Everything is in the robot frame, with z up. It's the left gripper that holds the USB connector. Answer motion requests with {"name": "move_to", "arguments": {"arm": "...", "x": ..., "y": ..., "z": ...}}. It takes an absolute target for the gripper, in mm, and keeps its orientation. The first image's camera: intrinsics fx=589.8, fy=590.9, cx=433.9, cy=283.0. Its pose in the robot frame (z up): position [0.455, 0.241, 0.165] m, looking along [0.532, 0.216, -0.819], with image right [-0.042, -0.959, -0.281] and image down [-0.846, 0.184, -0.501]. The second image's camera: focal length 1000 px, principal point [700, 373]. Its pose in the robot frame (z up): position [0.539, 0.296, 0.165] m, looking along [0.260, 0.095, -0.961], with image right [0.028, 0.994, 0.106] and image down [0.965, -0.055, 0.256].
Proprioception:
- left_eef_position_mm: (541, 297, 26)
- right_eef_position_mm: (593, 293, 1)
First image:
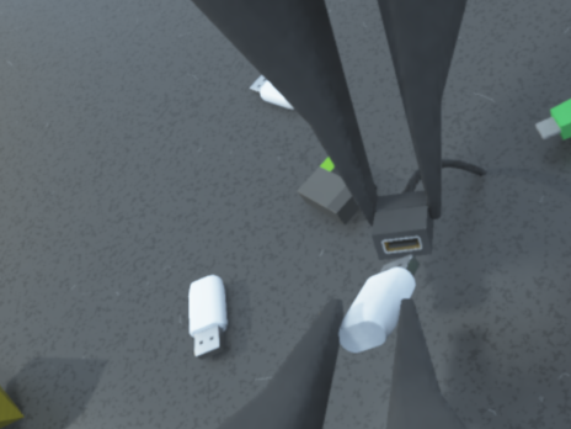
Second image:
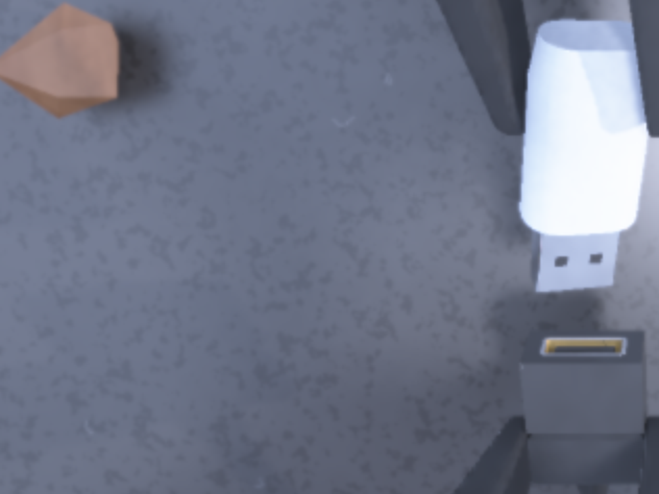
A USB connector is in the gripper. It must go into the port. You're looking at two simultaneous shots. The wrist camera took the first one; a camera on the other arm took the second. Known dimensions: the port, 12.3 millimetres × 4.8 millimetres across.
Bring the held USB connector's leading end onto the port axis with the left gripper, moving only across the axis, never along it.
{"name": "move_to", "arguments": {"arm": "left", "x": 541, "y": 298, "z": 25}}

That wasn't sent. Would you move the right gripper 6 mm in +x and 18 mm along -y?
{"name": "move_to", "arguments": {"arm": "right", "x": 599, "y": 275, "z": 1}}
